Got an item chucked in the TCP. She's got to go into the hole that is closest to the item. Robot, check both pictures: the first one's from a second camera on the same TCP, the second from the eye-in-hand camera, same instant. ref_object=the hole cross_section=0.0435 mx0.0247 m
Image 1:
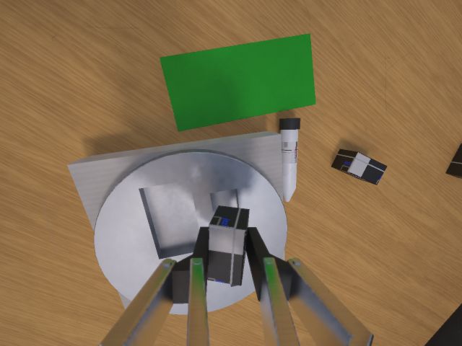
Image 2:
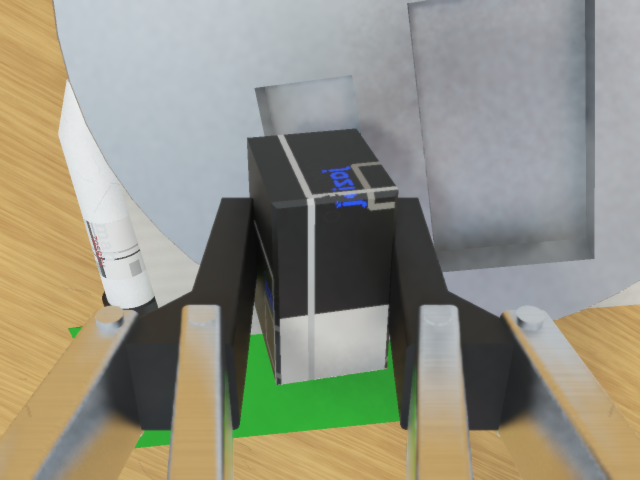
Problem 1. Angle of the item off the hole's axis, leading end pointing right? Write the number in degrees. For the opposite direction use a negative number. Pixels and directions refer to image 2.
-18.5

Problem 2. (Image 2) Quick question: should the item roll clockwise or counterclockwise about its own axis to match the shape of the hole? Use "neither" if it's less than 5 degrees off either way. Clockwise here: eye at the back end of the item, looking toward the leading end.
Counterclockwise

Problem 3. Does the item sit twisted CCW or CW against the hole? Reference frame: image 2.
It sits twisted 9.7° CW.

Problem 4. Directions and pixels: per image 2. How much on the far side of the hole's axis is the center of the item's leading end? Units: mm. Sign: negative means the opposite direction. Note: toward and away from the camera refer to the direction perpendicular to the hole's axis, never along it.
0
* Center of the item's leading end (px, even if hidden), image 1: [232, 231]
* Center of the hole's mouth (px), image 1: [226, 212]
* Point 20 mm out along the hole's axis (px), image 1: [229, 223]
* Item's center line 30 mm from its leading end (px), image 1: [225, 256]
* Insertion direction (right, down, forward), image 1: [-0.17, -0.31, 0.93]
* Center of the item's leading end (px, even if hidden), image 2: [302, 218]
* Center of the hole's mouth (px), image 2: [317, 161]
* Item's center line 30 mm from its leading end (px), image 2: [333, 292]
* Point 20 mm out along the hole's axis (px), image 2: [308, 195]
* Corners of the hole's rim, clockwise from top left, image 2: [254, 87], [352, 75], [375, 230], [286, 238]
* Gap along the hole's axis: 31 mm
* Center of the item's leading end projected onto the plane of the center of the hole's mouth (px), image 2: [316, 163]
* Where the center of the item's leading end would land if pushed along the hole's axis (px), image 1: [226, 211]
